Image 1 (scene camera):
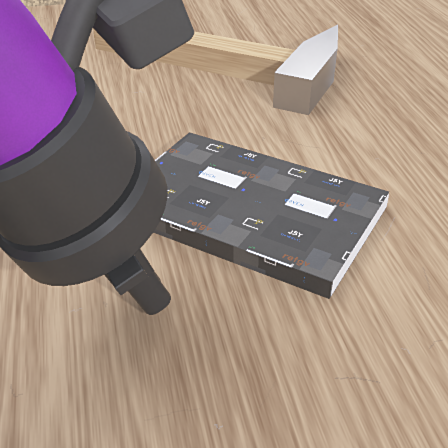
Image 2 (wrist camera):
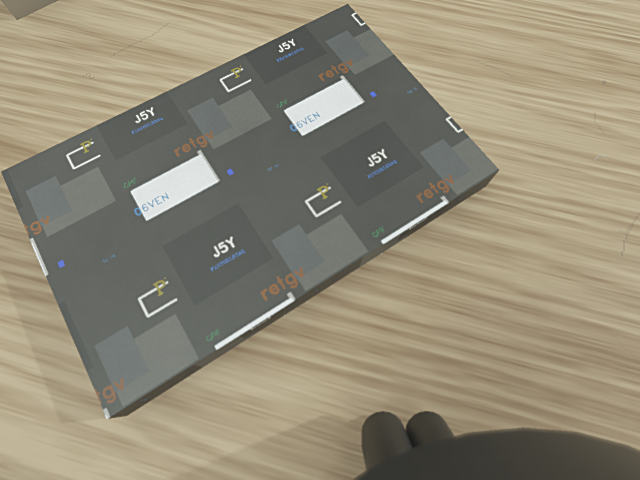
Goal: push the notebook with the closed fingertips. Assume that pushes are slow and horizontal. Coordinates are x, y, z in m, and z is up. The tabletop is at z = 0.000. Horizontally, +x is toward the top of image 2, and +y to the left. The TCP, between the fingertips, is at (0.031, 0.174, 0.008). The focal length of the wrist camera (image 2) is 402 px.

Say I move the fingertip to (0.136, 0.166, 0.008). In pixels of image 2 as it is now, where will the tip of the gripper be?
(405, 139)

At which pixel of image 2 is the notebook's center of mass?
(253, 179)

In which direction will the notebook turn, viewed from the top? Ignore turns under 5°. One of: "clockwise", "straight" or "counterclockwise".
counterclockwise
